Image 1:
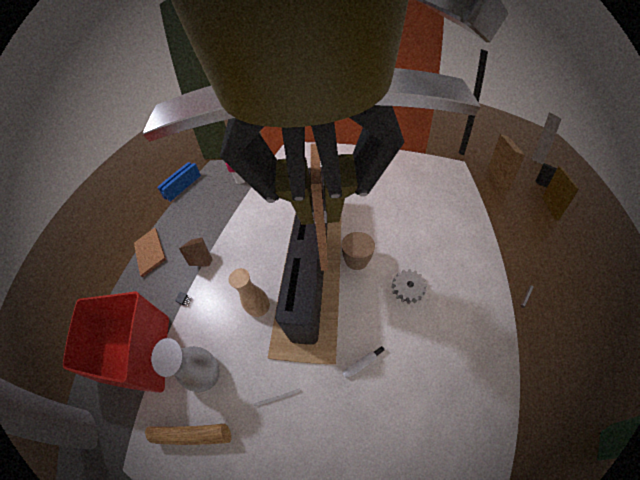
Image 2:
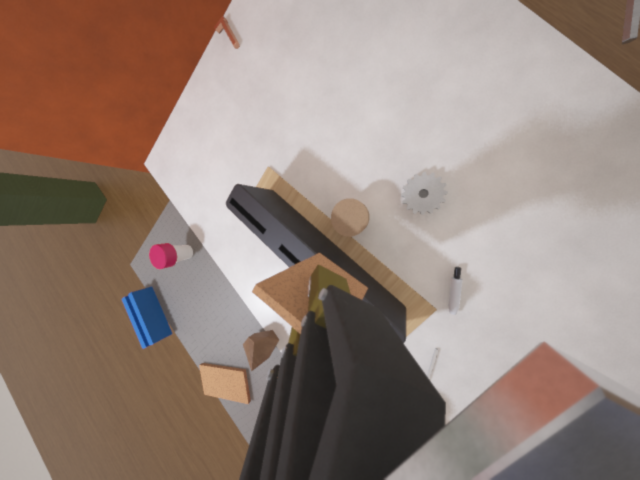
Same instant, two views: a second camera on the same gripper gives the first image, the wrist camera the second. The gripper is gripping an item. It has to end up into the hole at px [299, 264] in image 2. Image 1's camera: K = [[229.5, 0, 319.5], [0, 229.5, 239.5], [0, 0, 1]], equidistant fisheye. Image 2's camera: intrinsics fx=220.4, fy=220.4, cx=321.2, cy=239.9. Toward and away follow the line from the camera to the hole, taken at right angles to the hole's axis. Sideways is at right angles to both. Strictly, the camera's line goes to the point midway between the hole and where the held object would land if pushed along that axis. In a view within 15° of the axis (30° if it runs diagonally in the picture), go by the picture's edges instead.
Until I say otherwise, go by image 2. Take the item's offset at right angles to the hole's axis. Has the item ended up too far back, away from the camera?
No
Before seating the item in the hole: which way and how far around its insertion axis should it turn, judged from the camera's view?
clockwise 6°
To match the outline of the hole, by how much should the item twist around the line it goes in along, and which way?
Clockwise, 6°.
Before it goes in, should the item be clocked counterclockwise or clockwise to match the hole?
clockwise
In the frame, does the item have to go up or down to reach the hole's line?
It has to go up in the frame.
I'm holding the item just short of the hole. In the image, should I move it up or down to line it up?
up
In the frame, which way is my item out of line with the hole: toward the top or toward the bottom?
bottom
